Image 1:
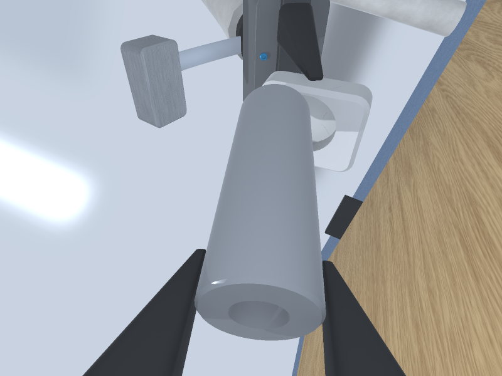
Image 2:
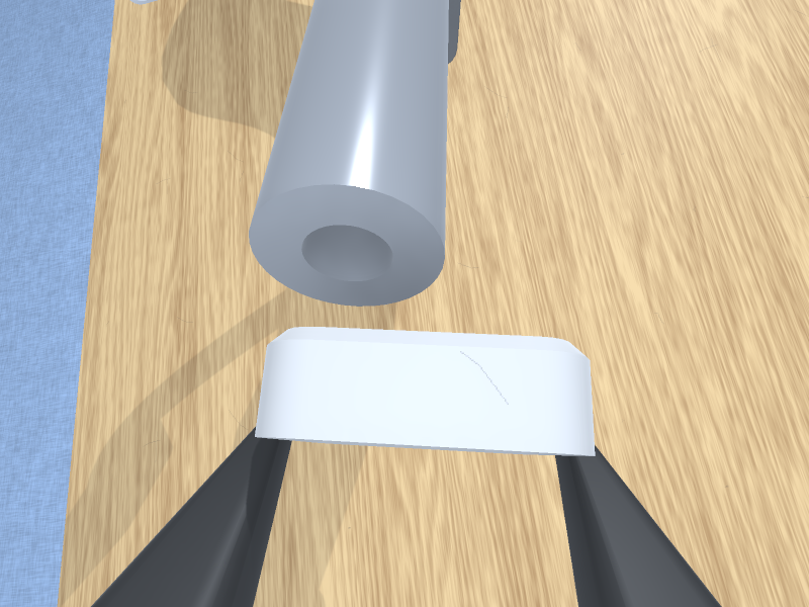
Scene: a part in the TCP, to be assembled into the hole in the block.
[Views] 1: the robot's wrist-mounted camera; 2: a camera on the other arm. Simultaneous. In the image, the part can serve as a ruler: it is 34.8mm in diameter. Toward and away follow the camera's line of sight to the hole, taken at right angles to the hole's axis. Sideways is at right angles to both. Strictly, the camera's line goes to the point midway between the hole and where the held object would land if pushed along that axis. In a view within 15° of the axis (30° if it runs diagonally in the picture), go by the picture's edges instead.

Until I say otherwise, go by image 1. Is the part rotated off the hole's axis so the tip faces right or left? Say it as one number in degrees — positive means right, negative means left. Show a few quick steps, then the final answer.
Tip at [274, 117]
50 mm back along its center line: [269, 185]
If it were straight, that would be at [235, 179]
The difference has a component of 32.4 px right
At about 2.59 px/mm, that's 32.4 / 2.59 = 12.5 mm
Its back end leans asin(12.5 / 50) = 14° that way, so its tip points left
So: -14
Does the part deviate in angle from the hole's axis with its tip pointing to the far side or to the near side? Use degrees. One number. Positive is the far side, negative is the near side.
5
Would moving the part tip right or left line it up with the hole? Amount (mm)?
right, 15.2 mm
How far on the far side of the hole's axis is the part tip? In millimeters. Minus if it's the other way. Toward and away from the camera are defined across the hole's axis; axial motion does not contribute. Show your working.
Image 1: tip at [274, 117], hole at [303, 125]
Image 2: tip at [347, 255], hole at [407, 360]
Let g be the gap along the axis, d the offset away from image 1's camera, and s the offset to the right in image 1
s ≈ -15.2 mm
In image 1 it looks 2.3 mm out along the axis: 0.54 g + 0.84 d + 0.07 s = 2.3
In image 2 it looks 18.1 mm out along the axis: 0.98 g + 0.06 d - 0.16 s = 18.1
Solving: g = 16.4 mm, d = -6.5 mm
So: -6.5
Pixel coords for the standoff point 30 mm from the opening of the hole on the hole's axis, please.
[288, 156]
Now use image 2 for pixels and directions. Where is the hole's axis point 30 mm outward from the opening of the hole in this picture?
[414, 218]
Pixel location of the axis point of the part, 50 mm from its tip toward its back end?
[372, 83]
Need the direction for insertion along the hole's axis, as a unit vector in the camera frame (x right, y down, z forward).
[-0.05, 0.96, -0.28]
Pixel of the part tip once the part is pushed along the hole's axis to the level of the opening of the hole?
[339, 344]
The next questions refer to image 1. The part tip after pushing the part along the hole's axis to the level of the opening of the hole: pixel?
[284, 102]
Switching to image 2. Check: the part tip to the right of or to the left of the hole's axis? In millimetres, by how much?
left, 12.4 mm
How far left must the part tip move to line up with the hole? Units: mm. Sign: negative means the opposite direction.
-12.4
